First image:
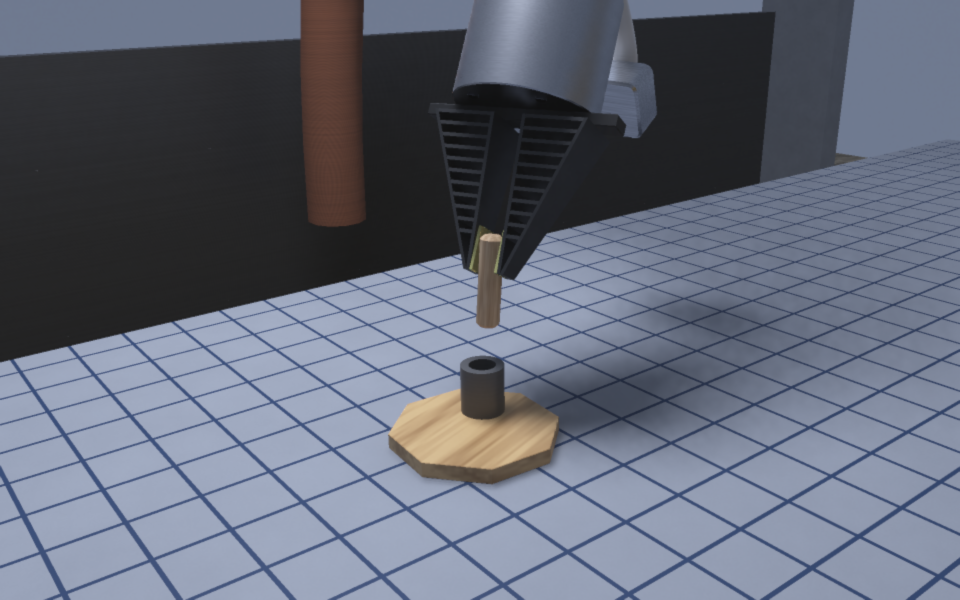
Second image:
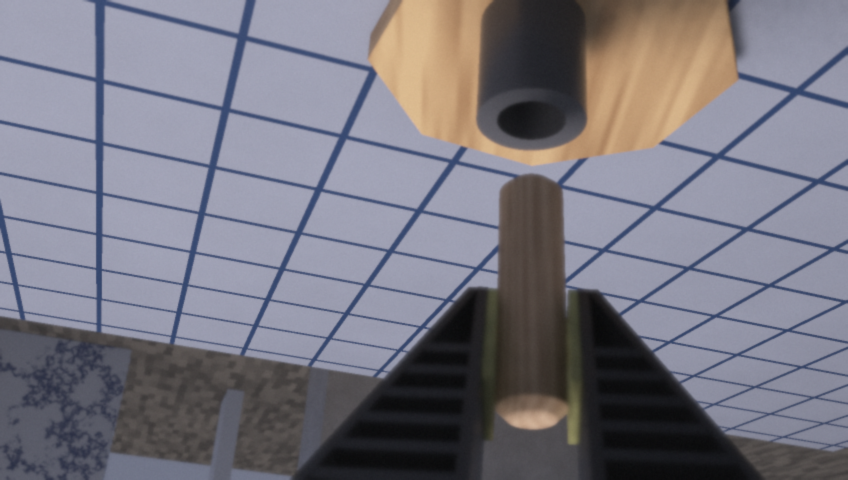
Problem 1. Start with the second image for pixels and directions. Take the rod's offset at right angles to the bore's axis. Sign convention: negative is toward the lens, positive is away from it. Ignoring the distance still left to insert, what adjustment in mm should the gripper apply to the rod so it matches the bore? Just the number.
5
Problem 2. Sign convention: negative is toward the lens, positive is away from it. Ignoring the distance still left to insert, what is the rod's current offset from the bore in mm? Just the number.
-5
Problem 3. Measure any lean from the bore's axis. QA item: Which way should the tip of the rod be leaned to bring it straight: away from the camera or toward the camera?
The tip should be leaned 6° toward the camera.
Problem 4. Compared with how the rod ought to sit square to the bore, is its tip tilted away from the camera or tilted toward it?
Away from the camera
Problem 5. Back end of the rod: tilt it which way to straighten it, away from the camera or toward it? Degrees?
Away from the camera, 6°
